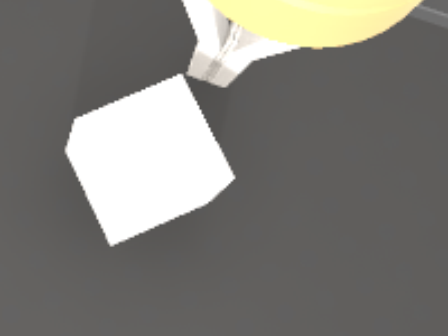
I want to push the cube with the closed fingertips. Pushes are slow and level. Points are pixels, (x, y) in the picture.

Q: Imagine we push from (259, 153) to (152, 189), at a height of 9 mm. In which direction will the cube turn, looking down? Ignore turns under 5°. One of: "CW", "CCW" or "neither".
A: CW
